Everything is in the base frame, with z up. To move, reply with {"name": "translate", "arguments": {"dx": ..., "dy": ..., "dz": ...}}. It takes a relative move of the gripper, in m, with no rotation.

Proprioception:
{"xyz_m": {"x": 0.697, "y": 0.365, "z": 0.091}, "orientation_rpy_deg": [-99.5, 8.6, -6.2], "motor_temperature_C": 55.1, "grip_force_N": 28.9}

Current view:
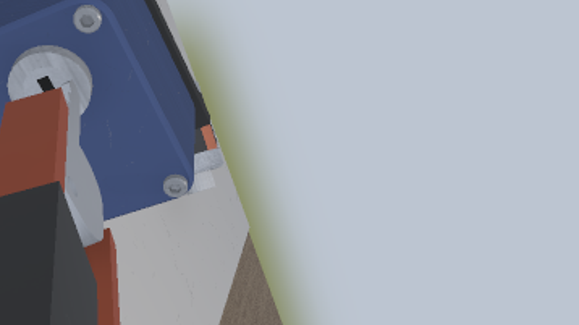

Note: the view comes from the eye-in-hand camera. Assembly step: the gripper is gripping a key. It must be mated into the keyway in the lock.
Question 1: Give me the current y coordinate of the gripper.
0.365 m
